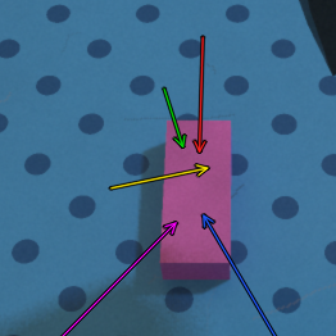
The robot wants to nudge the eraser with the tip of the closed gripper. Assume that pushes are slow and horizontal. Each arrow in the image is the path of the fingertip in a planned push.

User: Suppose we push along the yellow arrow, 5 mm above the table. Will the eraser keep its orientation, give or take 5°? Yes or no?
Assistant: No
